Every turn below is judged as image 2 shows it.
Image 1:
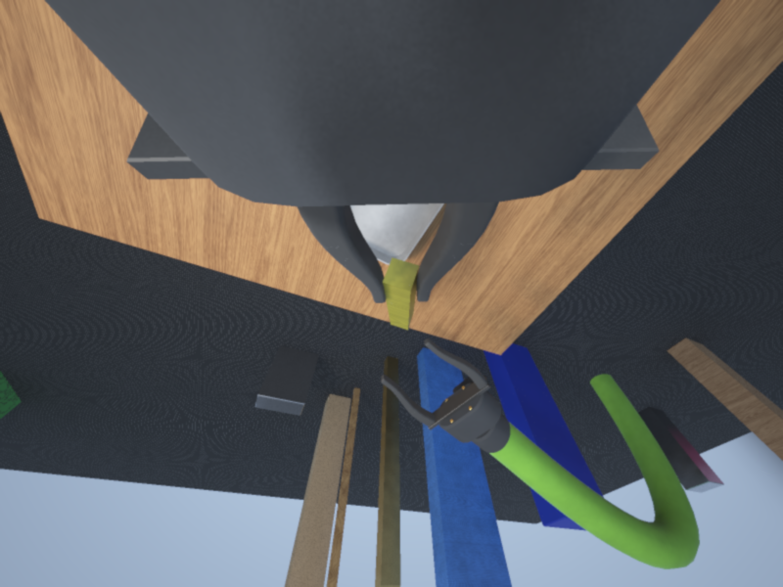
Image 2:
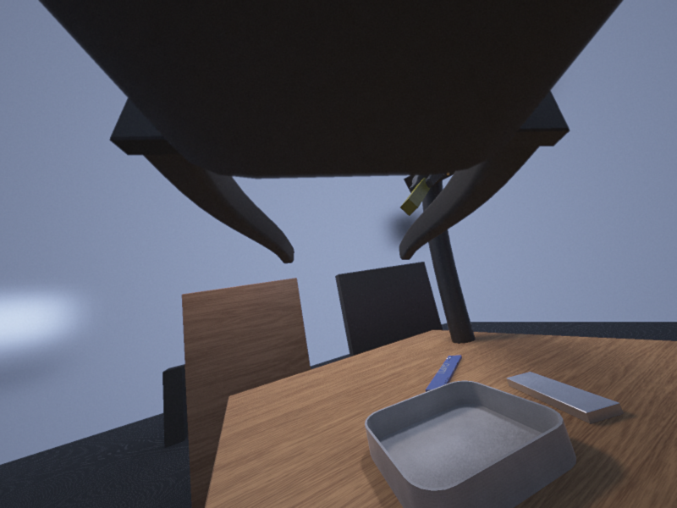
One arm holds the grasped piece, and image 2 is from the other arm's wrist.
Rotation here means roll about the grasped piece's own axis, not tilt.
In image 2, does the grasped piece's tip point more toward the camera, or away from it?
Toward
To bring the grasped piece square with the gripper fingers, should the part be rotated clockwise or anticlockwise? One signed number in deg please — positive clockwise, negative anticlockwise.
20
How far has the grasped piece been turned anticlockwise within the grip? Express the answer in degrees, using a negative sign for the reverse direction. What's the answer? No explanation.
20
